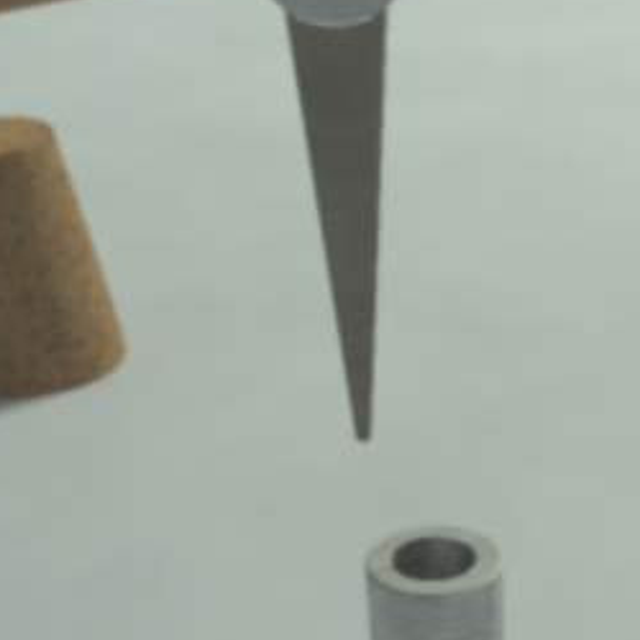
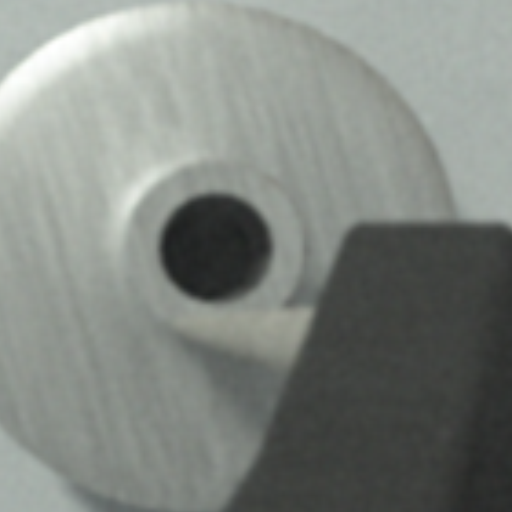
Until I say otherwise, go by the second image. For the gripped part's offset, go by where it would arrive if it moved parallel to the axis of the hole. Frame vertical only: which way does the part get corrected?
Toward the top
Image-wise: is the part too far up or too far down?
Too far down
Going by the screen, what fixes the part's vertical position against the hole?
Bring it higher
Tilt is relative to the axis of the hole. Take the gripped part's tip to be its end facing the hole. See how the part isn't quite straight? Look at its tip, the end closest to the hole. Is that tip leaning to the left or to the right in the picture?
Left
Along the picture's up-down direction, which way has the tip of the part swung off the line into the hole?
Upward
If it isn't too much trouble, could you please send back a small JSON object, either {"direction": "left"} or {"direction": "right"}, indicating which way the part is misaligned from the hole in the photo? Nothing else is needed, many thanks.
{"direction": "left"}
